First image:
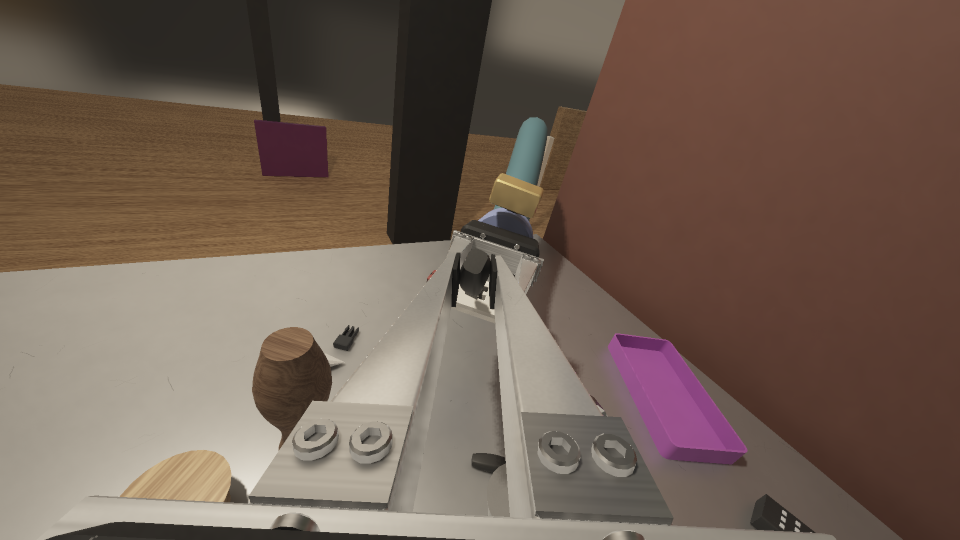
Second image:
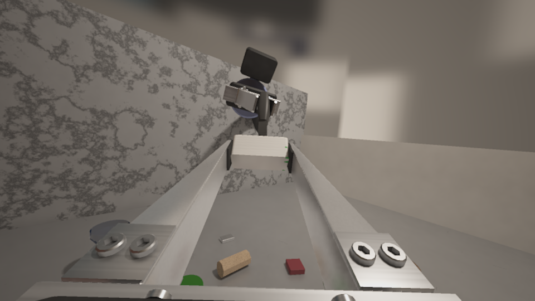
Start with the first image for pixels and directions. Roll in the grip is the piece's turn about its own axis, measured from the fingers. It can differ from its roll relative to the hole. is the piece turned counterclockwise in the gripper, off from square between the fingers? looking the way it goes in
no

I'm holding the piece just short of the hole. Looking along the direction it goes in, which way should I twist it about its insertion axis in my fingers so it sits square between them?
Counterclockwise

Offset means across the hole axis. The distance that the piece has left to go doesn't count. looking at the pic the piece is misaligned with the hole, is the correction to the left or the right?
to the right

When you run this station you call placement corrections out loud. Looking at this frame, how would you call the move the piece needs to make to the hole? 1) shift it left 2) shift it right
2

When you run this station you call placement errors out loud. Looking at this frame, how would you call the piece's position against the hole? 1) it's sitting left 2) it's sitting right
1

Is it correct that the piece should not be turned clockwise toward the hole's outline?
Yes

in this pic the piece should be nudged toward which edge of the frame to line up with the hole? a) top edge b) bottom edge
a

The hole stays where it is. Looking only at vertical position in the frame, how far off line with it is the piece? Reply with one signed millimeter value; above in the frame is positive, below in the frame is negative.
-1.3 mm
